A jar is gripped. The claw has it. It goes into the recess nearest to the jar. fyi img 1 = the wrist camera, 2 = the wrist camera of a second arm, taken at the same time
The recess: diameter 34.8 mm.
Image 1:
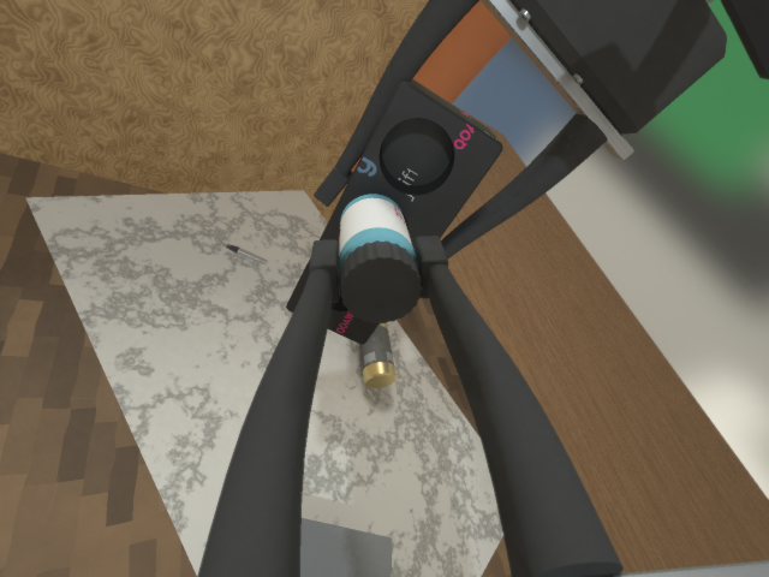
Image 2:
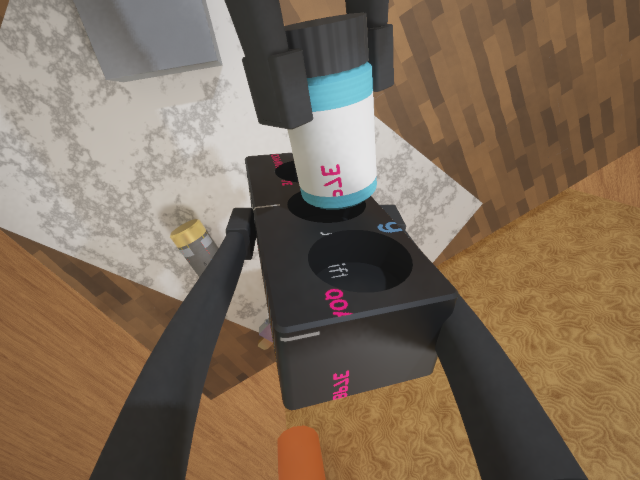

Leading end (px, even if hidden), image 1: (372, 223)
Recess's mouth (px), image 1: (374, 229)
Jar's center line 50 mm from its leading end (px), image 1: (379, 279)
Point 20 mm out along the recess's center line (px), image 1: (370, 246)
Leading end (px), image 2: (339, 191)
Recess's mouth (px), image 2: (326, 203)
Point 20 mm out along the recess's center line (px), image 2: (327, 158)
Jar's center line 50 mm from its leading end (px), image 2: (321, 54)
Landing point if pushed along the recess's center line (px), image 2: (338, 207)
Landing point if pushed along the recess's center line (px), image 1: (373, 217)

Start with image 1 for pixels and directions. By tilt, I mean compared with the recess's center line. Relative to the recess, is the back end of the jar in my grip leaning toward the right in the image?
Yes

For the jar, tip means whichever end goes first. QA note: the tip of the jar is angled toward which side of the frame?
Left

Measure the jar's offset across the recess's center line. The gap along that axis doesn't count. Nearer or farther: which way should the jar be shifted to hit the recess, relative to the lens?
Farther

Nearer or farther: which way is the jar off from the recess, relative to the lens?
Nearer

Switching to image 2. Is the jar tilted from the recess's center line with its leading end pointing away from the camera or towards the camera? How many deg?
Away, 5°
